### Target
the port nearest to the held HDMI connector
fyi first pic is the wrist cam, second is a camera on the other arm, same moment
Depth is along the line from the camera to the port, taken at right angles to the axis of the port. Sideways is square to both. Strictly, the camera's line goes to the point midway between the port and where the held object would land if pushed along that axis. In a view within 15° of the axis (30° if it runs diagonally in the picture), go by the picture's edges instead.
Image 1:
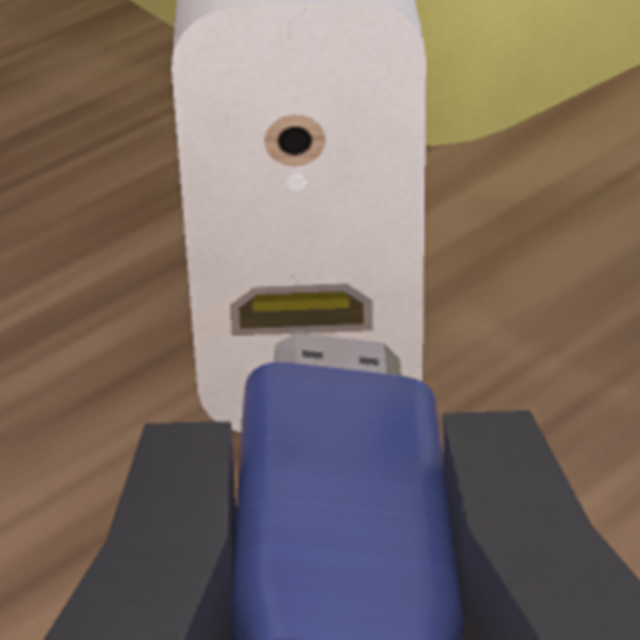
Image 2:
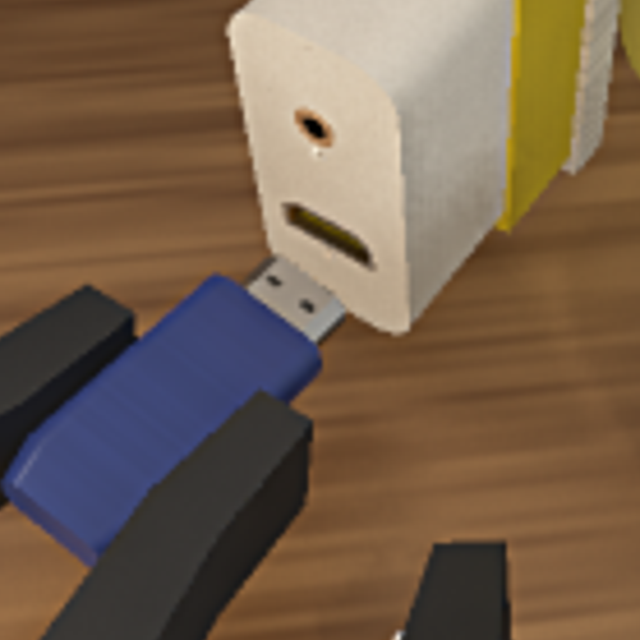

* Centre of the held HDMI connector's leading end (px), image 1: [337, 353]
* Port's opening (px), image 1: [301, 309]
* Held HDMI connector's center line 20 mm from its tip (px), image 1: [340, 465]
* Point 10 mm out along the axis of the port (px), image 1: [304, 365]
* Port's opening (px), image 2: [327, 232]
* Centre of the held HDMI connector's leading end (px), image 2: [308, 284]
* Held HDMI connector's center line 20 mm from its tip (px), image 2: [212, 374]
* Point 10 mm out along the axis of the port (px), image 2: [285, 279]
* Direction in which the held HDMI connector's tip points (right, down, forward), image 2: [0.56, -0.60, 0.57]
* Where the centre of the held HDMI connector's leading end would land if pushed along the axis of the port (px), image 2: [347, 240]
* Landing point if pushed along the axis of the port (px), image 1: [332, 301]
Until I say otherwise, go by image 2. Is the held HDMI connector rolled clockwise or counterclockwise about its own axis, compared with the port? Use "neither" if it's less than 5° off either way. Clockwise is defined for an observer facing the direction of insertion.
Clockwise
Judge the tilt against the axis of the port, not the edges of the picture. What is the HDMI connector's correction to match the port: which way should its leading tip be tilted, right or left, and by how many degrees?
Left, 4 degrees
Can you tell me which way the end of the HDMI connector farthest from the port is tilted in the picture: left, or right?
Left
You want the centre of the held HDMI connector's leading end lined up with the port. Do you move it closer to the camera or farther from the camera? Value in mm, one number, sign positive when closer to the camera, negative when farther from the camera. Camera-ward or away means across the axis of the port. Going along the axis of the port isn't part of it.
-2.6
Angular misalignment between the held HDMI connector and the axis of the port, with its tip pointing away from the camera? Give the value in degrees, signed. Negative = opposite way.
4
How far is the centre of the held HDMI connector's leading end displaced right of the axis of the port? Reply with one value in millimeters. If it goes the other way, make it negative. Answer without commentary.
2.9
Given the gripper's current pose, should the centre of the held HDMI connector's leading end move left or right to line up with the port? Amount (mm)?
2.9 mm left
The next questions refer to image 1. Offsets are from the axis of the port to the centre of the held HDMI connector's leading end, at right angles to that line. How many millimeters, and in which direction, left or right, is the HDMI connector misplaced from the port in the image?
3.8 mm, right
